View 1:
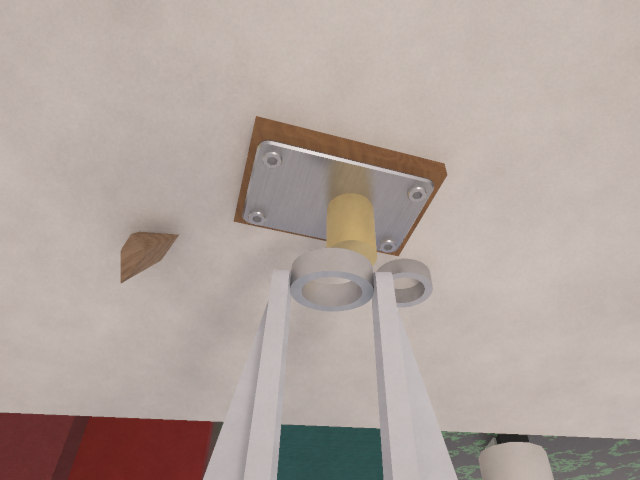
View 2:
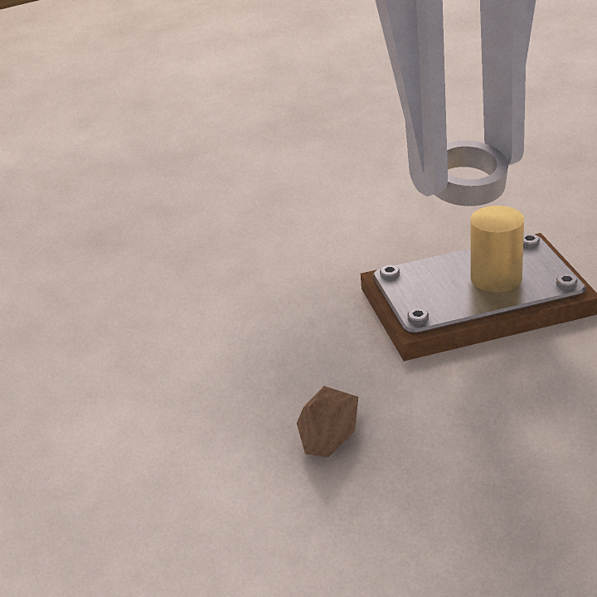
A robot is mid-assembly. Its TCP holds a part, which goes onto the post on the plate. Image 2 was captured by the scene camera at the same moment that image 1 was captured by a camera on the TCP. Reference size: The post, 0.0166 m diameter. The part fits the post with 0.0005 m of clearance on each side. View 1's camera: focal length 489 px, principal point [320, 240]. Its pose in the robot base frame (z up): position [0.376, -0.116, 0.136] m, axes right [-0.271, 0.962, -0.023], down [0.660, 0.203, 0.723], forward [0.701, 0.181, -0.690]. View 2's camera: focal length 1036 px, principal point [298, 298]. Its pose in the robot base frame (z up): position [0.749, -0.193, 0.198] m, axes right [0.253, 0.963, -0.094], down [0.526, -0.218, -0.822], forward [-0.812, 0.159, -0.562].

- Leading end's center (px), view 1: [332, 269]
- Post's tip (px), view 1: [351, 257]
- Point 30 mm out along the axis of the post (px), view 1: [353, 337]
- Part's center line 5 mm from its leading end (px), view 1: [331, 284]
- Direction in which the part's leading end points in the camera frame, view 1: [0.03, -0.82, 0.57]
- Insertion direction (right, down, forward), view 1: [0.02, -0.72, 0.69]
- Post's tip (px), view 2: [497, 218]
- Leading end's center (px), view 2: [465, 183]
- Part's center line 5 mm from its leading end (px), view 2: [467, 169]
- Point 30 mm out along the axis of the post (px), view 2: [498, 131]
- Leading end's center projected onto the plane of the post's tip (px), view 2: [465, 215]
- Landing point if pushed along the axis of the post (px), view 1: [332, 241]

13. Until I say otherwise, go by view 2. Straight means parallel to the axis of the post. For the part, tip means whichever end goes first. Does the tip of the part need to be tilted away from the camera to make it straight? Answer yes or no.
no

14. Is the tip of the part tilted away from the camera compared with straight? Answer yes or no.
yes

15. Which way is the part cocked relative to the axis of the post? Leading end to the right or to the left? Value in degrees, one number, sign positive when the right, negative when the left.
-5

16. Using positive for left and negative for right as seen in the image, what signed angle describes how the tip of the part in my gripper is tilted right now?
5°

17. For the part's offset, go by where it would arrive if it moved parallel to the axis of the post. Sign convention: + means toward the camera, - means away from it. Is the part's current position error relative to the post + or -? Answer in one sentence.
The error is -.

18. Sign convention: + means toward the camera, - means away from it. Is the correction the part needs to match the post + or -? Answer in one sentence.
The correction is +.
